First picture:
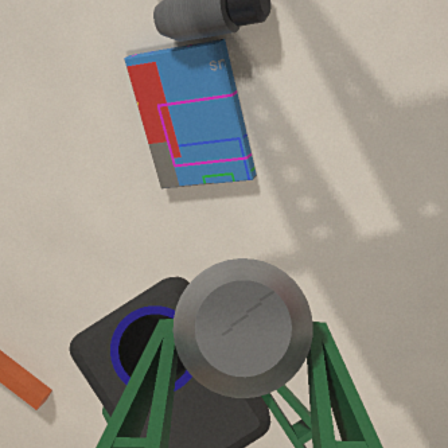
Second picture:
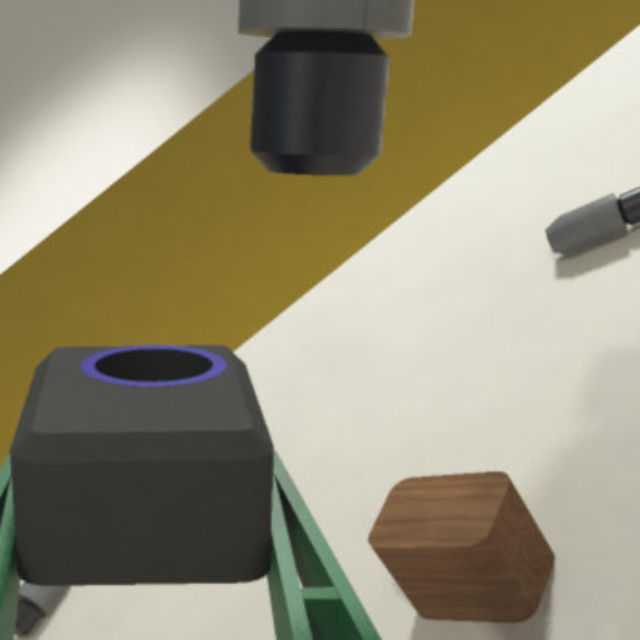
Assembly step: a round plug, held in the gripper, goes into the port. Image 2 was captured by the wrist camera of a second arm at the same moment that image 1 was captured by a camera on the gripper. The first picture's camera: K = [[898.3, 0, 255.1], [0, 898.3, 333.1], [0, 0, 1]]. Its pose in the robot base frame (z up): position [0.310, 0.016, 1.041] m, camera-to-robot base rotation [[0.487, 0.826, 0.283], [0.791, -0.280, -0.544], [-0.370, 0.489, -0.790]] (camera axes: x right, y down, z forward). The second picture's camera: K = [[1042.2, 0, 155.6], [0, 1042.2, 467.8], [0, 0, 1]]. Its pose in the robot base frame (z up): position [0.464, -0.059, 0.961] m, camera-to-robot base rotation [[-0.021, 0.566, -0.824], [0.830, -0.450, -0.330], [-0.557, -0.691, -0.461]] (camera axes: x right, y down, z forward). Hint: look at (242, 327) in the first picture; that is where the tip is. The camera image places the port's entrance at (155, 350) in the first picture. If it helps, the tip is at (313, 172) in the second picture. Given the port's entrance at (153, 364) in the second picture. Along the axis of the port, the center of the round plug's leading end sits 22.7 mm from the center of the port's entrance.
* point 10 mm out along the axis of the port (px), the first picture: (150, 355)
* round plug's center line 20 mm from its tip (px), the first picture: (242, 327)
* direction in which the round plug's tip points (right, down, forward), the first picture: [-0.02, -0.01, 1.00]
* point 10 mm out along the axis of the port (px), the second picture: (152, 282)
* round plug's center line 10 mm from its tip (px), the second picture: (320, 74)
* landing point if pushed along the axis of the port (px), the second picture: (303, 372)
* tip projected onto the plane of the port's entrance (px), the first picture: (242, 319)
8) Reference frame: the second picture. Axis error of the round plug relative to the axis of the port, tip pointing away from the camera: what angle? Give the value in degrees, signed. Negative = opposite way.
-3
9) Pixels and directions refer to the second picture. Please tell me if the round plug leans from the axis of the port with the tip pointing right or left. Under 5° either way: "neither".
neither
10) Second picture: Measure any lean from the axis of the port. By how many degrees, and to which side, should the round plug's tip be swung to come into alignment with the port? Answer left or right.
2 degrees, right
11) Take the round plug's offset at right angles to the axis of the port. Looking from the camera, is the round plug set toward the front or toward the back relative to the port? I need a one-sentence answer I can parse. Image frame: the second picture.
It is set toward the front.
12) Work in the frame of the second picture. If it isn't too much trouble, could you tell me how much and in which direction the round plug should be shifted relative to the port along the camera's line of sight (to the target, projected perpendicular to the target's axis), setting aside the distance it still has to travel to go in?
2.5 mm away from the camera
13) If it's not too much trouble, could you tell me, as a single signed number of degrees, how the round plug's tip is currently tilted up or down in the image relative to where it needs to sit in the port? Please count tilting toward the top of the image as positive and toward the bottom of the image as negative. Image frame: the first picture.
-3°
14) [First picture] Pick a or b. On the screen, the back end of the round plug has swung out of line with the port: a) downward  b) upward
b
